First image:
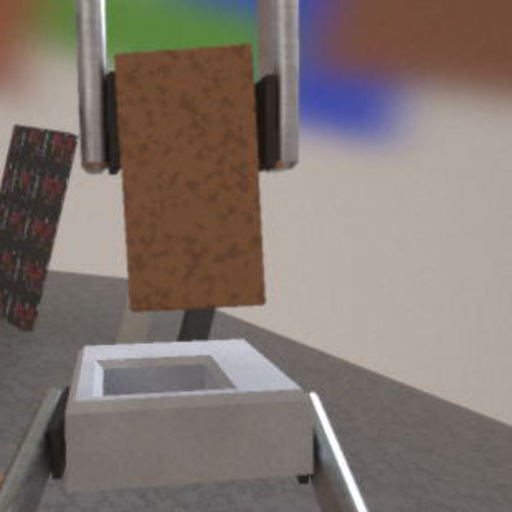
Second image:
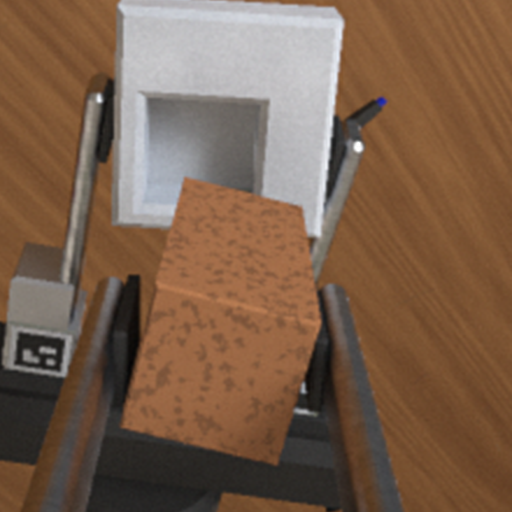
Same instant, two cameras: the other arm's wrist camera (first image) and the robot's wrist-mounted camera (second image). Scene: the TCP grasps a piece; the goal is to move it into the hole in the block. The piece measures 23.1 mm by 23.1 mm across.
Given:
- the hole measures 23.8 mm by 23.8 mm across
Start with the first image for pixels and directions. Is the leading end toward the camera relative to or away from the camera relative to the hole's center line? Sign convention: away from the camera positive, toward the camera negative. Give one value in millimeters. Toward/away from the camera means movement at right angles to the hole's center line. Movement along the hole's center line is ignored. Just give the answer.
-10.5
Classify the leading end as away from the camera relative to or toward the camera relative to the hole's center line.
toward
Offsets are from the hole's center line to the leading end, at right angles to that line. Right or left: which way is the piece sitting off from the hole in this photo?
right
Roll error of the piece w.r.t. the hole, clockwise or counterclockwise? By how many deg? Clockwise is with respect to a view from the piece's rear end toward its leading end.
clockwise, 10.4 deg
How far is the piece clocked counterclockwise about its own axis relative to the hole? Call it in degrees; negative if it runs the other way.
-10.4
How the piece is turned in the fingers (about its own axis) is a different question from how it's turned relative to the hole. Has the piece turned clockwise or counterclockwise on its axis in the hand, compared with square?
clockwise
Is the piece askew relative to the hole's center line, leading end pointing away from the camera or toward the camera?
toward
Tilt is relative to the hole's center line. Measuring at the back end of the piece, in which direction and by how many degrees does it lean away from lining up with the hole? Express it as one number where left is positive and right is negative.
+2.5°
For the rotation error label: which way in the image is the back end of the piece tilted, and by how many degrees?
Left, 2.5°
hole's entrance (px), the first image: (159, 373)
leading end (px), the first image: (198, 302)
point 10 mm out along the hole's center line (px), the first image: (158, 326)
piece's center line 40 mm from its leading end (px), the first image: (186, 90)
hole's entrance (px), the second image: (199, 157)
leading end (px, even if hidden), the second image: (228, 245)
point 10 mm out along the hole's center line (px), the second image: (198, 175)
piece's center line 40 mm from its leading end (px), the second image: (219, 362)
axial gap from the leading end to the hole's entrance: 16.5 mm
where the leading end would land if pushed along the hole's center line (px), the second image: (228, 209)
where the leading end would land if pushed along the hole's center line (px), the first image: (199, 387)
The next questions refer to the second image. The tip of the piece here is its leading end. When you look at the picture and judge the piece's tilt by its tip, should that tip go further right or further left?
The tip should go further left.
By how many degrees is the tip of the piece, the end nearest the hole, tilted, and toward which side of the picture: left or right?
2.2° to the right
